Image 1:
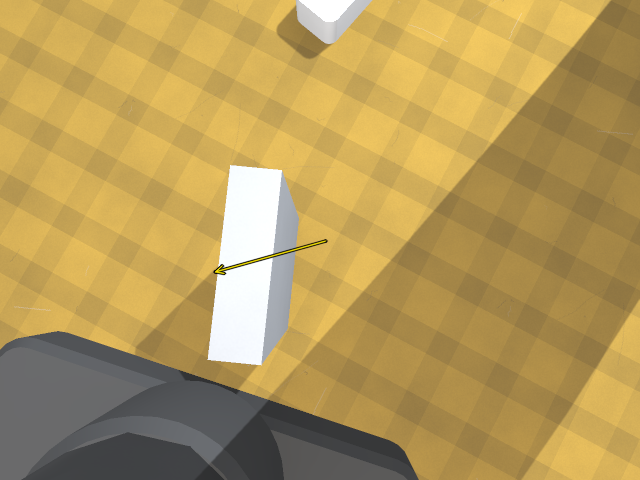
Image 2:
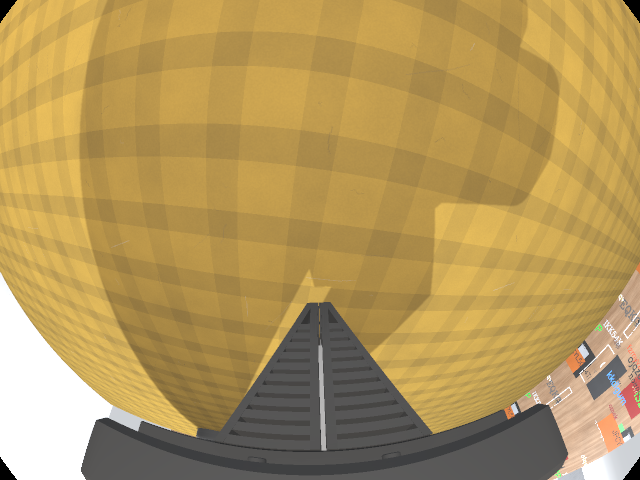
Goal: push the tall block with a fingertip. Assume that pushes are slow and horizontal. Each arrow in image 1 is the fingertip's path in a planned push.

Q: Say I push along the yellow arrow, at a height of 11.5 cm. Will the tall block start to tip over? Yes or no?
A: Yes
